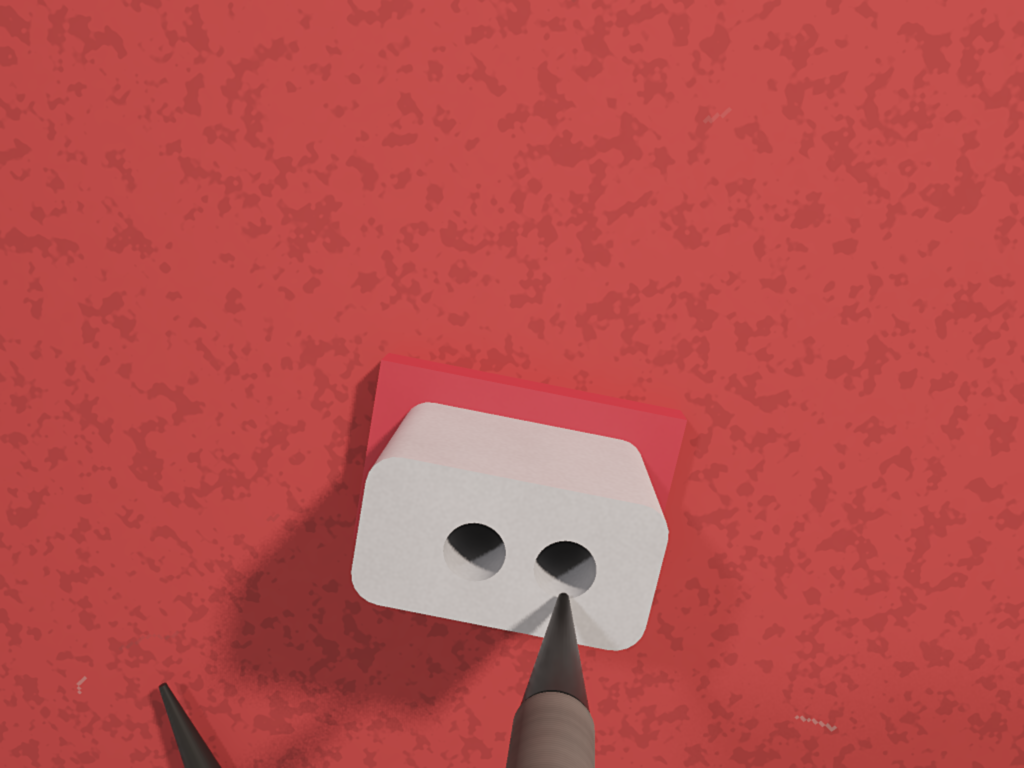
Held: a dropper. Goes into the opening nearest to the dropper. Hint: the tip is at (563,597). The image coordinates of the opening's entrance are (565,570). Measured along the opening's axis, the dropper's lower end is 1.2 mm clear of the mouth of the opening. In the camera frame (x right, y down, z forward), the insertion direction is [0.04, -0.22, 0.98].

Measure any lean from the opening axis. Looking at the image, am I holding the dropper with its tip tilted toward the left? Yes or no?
No
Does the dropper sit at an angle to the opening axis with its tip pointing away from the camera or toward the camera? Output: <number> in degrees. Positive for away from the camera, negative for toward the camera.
1
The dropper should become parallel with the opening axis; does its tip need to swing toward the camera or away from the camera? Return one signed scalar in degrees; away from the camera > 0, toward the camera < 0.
-1
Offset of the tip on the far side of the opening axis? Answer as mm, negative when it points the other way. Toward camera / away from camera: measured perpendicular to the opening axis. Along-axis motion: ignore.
4.2
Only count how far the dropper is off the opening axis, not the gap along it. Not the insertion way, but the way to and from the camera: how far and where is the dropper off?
4.2 mm too far from the camera
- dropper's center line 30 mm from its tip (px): (555,708)
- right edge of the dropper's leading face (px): (569,597)
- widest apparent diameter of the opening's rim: 63 px
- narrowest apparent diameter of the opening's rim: 58 px
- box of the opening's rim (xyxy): [533, 540, 596, 598]
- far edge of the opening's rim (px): (566,598)
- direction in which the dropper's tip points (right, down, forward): [0.10, -0.21, 0.97]
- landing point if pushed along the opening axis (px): (563,594)
